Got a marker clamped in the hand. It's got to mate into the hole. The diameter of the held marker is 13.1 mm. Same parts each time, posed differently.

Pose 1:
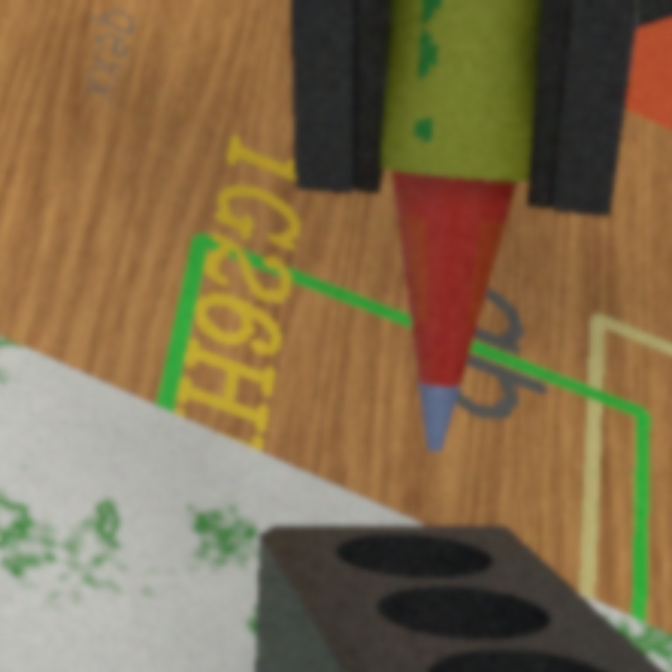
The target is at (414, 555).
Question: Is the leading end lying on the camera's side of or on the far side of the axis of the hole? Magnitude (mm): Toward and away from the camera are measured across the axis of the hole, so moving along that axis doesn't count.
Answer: Far side, 14.2 mm
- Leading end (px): (434, 449)

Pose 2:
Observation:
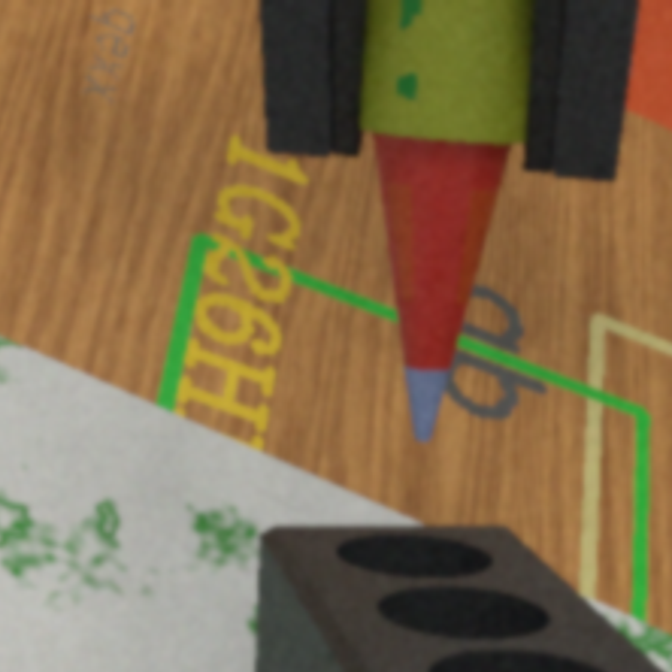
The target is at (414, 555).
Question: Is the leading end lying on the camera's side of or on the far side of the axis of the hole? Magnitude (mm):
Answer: 0.0 mm
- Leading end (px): (422, 439)

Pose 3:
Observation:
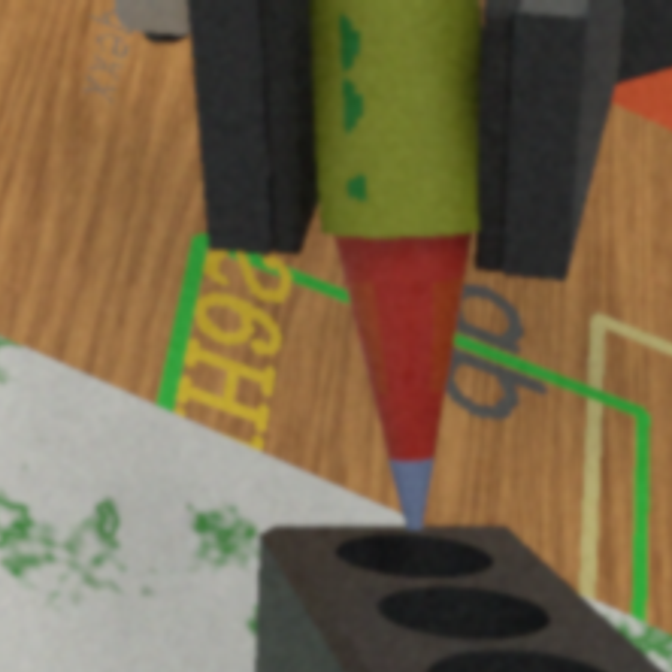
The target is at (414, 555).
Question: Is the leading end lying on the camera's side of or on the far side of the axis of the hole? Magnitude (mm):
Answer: Camera's side, 2.3 mm
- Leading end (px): (414, 528)
